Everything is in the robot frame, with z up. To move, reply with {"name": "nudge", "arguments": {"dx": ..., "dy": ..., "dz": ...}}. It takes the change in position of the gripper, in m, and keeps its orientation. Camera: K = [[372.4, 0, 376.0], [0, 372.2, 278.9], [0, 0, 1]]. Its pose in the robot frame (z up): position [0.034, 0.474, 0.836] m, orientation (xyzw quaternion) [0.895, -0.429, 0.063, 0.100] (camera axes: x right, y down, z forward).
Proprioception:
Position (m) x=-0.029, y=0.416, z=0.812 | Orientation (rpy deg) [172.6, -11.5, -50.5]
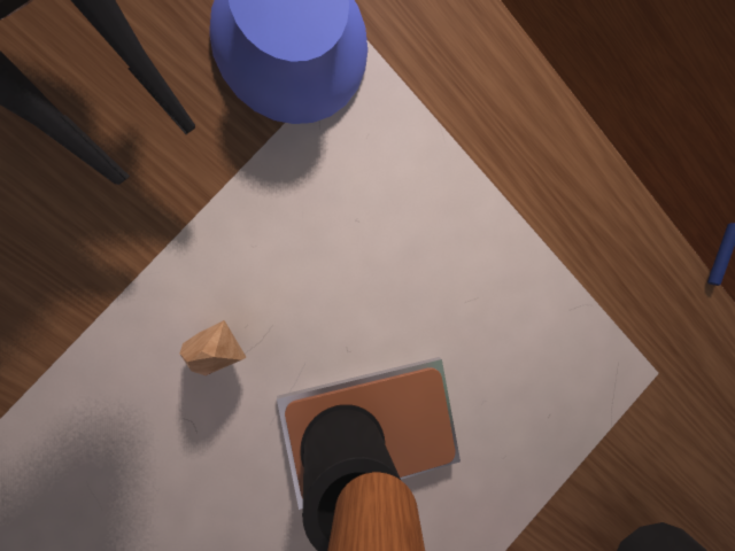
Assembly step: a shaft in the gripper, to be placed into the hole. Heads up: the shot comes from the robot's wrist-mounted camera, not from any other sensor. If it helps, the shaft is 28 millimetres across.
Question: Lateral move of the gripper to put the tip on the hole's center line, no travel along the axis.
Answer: {"name": "nudge", "arguments": {"dx": -0.012, "dy": -0.004, "dz": 0.001}}
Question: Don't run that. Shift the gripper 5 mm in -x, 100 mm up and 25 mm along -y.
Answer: {"name": "nudge", "arguments": {"dx": -0.005, "dy": -0.025, "dz": 0.100}}
